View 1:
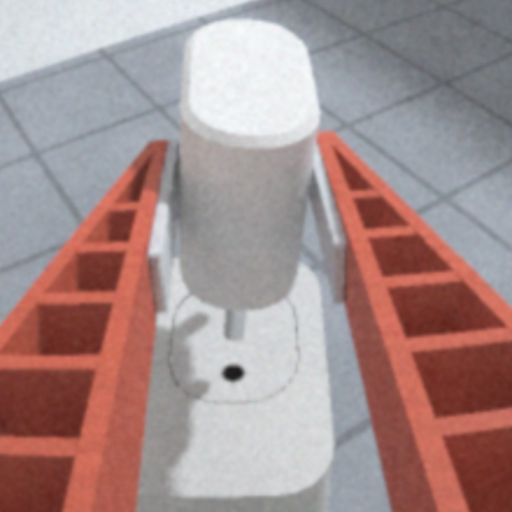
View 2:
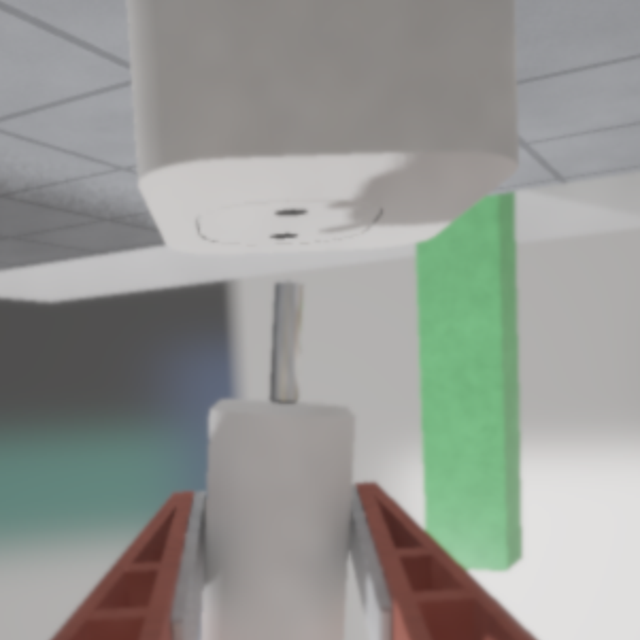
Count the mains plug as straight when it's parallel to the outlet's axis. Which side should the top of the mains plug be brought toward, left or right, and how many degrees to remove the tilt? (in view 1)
Left, 5°
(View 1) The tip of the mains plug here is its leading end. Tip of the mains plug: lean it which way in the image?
Right
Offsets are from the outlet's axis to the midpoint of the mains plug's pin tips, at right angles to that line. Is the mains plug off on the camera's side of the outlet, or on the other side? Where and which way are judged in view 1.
the other side
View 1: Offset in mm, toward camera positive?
-3 mm
